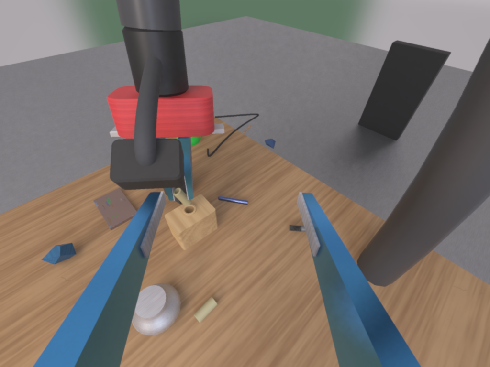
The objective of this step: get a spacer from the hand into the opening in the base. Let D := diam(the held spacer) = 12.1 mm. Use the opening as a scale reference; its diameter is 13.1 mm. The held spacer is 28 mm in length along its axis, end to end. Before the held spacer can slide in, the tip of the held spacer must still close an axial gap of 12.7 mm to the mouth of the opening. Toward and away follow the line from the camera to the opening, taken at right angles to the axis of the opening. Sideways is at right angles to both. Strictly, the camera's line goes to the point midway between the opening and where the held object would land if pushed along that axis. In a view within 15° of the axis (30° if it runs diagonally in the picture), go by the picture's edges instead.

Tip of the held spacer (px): (187, 202)
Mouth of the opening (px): (189, 209)
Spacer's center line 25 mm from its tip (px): (177, 192)
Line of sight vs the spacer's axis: 48.6°
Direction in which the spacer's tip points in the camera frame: [0.35, 0.60, 0.72]
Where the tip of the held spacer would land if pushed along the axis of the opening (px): (189, 207)
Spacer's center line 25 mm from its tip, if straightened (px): (184, 190)
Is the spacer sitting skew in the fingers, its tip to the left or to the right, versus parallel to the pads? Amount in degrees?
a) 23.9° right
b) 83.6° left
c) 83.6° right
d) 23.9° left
a
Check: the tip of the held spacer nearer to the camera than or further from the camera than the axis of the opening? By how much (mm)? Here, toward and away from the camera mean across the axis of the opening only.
Further, 2.2 mm
